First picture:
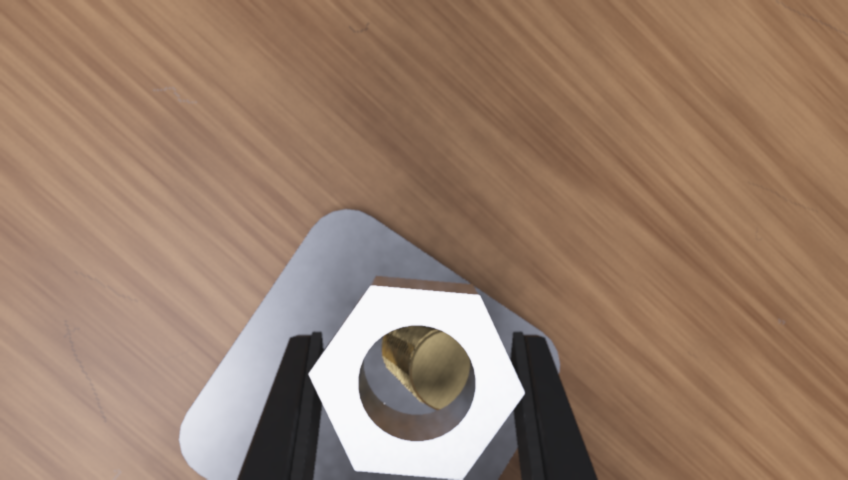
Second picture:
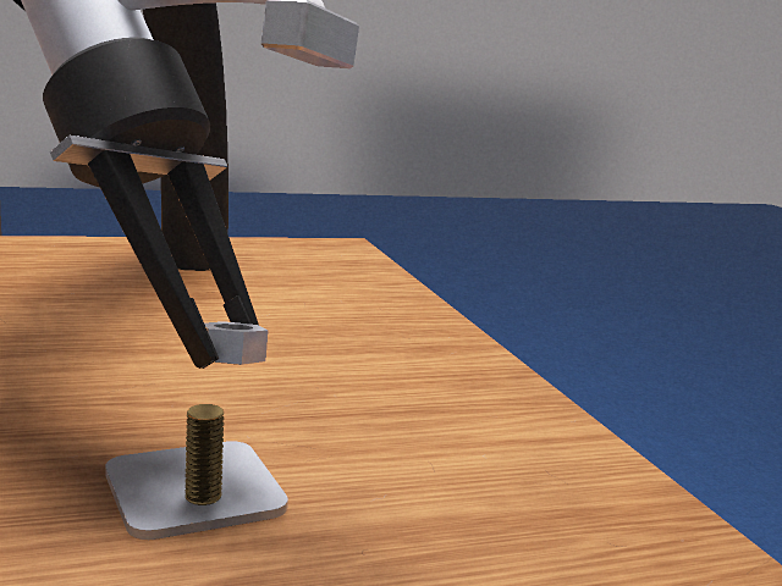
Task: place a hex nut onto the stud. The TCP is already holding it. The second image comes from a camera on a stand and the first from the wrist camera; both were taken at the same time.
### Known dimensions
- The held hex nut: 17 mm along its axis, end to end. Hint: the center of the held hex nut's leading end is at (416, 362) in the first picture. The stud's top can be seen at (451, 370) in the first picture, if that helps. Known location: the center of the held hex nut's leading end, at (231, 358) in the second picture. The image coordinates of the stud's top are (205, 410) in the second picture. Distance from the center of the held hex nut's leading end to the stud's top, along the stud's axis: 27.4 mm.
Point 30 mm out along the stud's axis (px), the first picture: (484, 392)
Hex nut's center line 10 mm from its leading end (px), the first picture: (416, 374)
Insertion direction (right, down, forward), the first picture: [-0.17, 0.02, 0.98]
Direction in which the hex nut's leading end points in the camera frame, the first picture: [0.00, -0.06, 1.00]
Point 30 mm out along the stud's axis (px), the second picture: (206, 357)
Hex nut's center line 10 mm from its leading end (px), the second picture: (232, 339)
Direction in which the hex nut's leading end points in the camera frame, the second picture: [-0.09, 0.99, 0.09]
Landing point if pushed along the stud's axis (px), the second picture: (229, 406)
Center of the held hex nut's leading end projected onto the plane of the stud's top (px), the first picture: (396, 346)
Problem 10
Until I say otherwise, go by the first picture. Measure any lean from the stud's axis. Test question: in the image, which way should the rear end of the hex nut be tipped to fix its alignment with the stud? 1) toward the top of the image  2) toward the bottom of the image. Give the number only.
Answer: 1
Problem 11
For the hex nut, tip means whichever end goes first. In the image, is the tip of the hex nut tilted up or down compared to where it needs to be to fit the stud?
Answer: up
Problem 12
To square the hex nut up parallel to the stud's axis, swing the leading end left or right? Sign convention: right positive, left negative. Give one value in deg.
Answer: -10
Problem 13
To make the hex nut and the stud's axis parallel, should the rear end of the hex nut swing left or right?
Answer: Right
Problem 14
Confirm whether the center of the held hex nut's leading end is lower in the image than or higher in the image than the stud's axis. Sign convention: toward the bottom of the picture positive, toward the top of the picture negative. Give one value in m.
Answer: -0.0057
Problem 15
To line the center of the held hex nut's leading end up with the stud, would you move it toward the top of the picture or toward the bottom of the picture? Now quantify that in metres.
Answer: Down, 0.0057 m
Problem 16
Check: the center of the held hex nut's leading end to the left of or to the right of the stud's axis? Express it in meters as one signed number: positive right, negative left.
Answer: -0.0127
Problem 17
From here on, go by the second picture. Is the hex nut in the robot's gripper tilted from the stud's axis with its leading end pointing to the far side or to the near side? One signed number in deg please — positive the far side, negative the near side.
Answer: -11
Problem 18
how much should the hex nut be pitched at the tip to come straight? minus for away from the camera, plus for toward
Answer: -11°
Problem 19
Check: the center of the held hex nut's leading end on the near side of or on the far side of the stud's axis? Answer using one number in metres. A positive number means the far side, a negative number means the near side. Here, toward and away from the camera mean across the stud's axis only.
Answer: 0.0061
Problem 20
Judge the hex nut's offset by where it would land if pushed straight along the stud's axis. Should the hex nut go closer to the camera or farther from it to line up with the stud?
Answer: Closer
